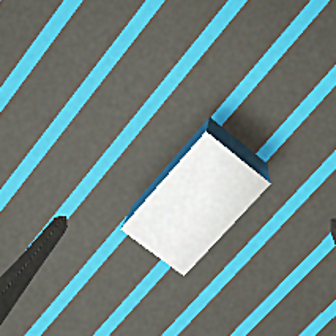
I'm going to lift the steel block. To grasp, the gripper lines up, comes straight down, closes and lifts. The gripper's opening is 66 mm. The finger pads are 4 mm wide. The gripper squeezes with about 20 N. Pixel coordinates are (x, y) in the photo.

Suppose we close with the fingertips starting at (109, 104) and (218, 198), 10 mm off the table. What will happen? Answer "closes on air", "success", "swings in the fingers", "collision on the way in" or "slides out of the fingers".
collision on the way in
